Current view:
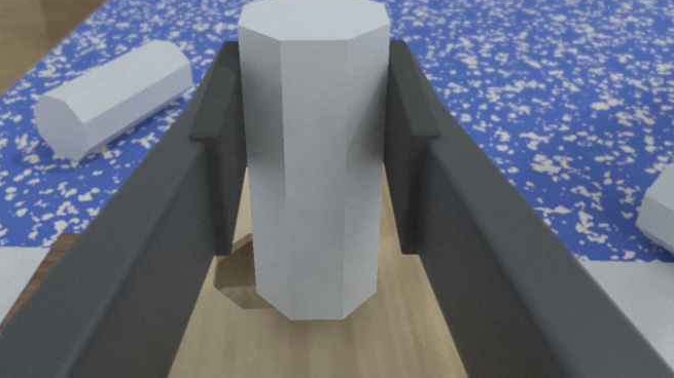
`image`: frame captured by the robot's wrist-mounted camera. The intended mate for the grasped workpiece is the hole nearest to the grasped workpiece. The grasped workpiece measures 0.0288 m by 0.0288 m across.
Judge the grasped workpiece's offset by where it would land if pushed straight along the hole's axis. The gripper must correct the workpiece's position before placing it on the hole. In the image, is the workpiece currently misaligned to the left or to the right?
To the right
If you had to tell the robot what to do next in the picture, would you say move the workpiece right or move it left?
I'd say move it left.
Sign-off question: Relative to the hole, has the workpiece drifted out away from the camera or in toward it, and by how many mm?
In toward the camera, 11.6 mm
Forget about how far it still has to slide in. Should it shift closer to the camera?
No
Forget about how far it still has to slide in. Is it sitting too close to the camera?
Yes
